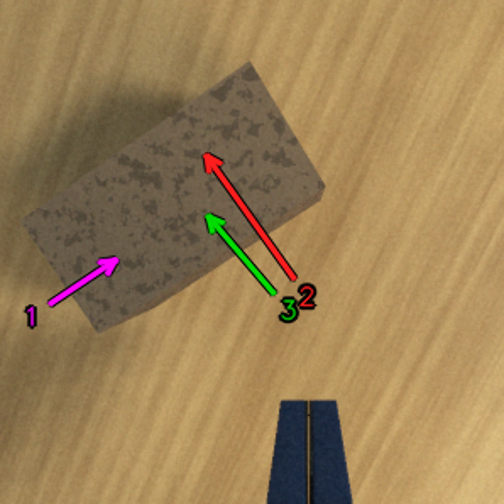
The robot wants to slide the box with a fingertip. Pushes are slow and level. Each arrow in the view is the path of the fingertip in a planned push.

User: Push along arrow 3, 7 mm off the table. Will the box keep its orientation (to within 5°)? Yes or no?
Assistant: Yes
